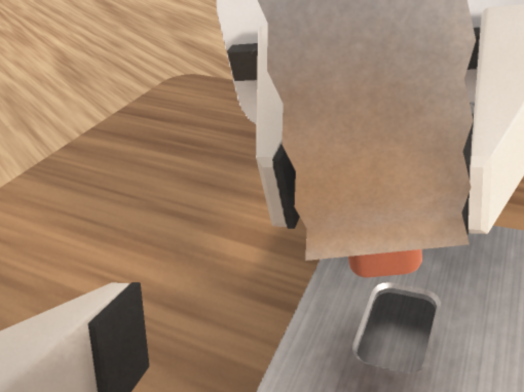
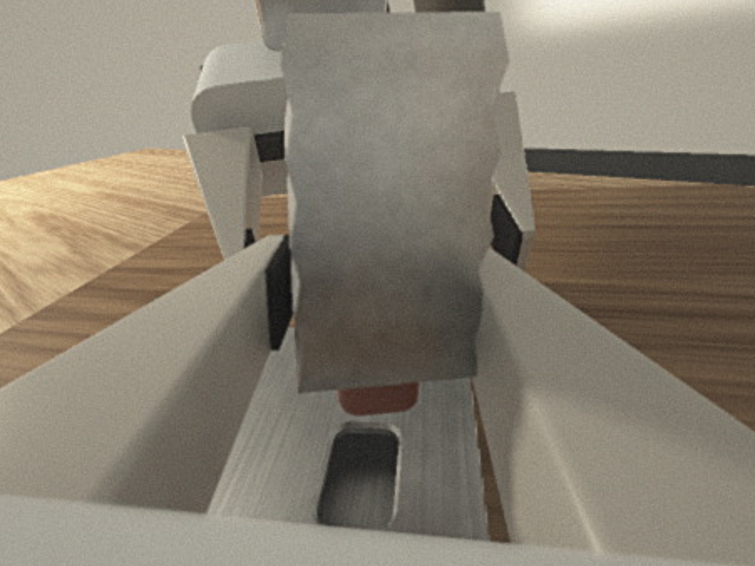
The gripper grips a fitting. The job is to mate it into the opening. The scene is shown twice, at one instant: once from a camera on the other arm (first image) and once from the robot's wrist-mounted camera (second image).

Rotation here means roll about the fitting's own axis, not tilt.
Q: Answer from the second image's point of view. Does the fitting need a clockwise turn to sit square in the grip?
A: yes
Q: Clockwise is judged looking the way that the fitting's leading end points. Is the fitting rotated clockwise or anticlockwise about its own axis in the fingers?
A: anticlockwise
